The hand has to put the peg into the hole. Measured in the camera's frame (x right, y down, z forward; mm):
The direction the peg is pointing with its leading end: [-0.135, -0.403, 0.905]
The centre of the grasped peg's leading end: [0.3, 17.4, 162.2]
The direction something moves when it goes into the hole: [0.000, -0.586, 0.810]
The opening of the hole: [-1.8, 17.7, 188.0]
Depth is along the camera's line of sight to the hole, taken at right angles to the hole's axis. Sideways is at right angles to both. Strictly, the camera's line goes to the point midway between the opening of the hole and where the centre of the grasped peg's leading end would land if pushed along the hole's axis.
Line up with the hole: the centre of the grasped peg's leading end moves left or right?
Left
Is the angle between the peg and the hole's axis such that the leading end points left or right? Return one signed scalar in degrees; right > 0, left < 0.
-8
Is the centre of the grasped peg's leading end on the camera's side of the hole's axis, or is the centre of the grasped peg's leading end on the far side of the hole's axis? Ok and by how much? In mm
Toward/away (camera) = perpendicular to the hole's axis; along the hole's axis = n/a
Camera's side, 15.4 mm
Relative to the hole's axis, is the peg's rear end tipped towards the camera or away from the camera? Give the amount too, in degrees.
Towards, 12°
